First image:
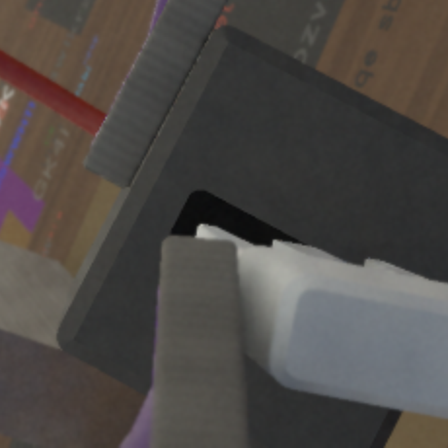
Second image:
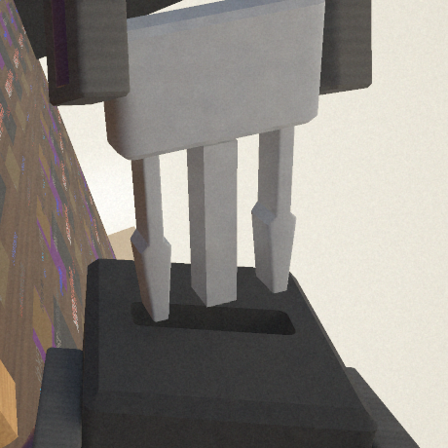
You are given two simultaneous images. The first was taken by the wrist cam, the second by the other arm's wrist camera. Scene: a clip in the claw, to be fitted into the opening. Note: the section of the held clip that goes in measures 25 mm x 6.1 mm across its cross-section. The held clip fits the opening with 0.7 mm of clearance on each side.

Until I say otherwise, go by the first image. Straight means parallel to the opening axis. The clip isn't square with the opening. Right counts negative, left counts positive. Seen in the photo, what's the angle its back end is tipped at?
-10°
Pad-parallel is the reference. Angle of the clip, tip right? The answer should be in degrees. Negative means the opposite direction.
-12
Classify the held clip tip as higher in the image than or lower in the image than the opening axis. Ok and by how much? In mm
0 mm
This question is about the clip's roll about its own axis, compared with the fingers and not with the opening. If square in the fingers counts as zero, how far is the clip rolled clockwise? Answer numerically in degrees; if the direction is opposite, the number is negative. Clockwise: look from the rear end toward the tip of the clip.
9
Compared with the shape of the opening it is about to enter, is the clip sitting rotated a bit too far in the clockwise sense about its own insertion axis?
No
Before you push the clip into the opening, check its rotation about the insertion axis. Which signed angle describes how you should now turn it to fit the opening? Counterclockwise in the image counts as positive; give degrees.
-16°
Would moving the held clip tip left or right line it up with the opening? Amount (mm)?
0 mm
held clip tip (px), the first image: (288, 269)
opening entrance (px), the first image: (279, 266)
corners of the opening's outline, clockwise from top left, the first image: (194, 184), (395, 292), (366, 349), (165, 240)
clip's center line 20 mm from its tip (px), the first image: (346, 302)
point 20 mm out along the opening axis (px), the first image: (302, 295)
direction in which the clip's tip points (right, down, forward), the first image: [-0.12, 0.06, 0.99]
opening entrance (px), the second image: (210, 317)
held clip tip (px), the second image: (213, 295)
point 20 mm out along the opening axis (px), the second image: (228, 207)
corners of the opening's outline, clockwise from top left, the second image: (130, 301), (286, 310), (298, 335), (132, 325)
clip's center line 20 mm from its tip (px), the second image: (211, 185)
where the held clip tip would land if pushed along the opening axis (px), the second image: (209, 319)
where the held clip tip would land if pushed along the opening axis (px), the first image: (283, 263)
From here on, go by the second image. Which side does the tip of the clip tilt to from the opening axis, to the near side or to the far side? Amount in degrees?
6 degrees to the far side
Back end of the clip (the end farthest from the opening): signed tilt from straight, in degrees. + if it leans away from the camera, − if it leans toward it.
-6°
